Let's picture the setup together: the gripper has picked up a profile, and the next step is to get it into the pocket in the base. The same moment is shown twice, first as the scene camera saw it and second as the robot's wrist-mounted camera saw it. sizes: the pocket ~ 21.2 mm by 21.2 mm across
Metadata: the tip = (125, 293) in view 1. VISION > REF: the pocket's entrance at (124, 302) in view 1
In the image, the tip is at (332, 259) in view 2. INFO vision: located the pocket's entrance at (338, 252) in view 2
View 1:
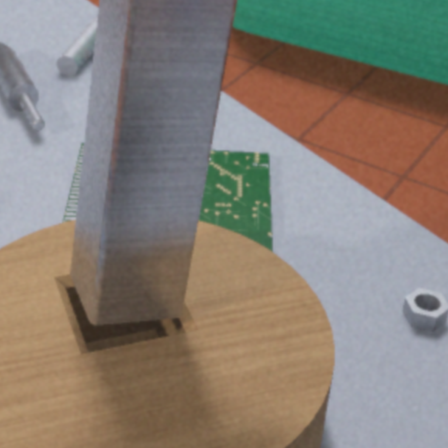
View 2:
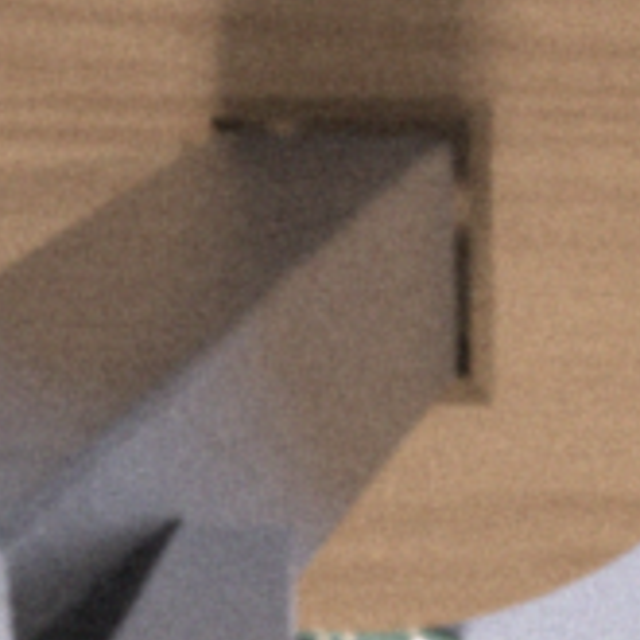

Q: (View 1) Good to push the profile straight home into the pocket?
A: No. Tilt the profile's tail end 7 deg to the left and 6 deg toward the viewer, pivoting on its tip. Then guide it straight in.
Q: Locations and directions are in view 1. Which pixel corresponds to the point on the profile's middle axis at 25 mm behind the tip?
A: (139, 191)
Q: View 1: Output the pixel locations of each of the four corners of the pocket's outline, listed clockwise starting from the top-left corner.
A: (64, 281), (156, 264), (186, 325), (88, 345)
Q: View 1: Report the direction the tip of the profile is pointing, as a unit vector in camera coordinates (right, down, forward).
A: [-0.16, 0.86, 0.48]
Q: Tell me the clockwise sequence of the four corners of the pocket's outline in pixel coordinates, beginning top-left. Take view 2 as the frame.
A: (204, 120), (467, 121), (469, 382), (212, 380)
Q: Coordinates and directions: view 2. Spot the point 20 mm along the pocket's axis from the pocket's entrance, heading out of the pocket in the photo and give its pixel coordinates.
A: (306, 296)
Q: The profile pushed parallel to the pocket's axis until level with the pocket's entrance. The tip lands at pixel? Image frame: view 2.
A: (335, 254)
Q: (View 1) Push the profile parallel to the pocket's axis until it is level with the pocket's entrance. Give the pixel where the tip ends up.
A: (125, 302)
